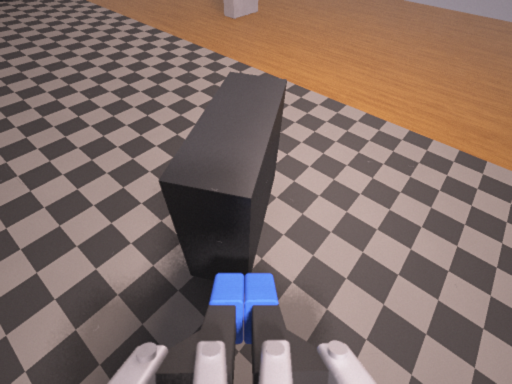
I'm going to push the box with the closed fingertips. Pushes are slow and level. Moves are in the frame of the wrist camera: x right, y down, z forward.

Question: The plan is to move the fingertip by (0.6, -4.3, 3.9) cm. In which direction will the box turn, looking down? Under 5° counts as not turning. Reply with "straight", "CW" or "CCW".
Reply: CCW

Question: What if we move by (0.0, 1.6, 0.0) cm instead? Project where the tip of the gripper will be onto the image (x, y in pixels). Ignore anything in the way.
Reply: (244, 333)

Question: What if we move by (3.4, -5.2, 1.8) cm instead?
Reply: (319, 164)
